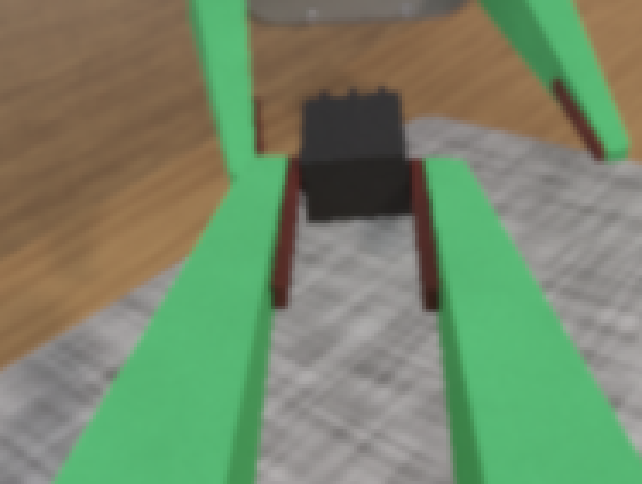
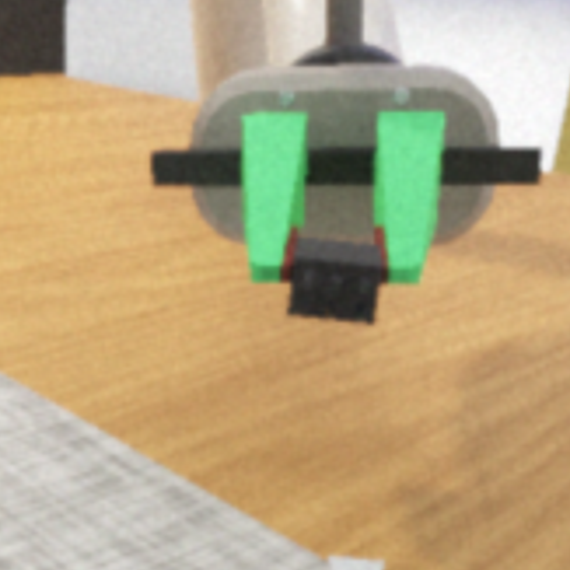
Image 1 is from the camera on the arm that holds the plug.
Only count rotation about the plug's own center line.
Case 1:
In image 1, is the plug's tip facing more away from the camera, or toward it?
away
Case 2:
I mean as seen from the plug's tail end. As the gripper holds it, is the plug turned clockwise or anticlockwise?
anticlockwise
